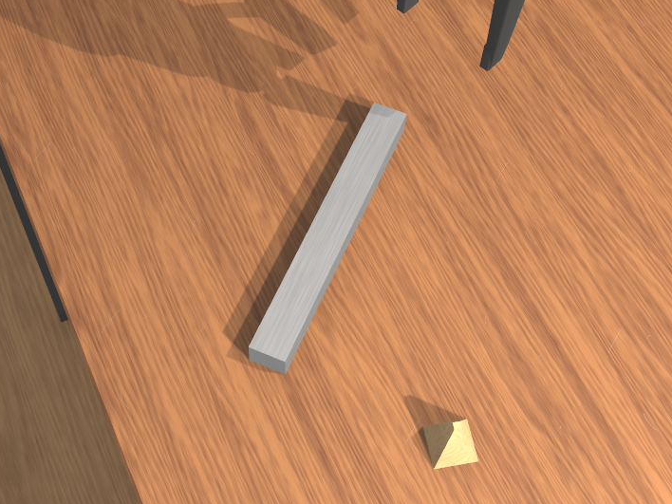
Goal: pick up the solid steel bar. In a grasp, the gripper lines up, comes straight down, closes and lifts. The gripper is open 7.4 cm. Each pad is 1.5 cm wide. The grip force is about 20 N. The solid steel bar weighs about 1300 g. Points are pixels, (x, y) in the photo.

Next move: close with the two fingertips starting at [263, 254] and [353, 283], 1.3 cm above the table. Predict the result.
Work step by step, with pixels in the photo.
Way in: clear.
The fingers overlap it by 0.9 cm from their tips.
Width at the pads: 3.0 cm
Once gripped, the pads press on it about 5° from head-on.
Weight: about 1300 g
Center of mass: [332, 230], 4.0 cm horizontally from the middle of where it's gripped
That's more twist than the pads can resist.
Answer: It swings in the fingers, since they grip too far from its center of mass.
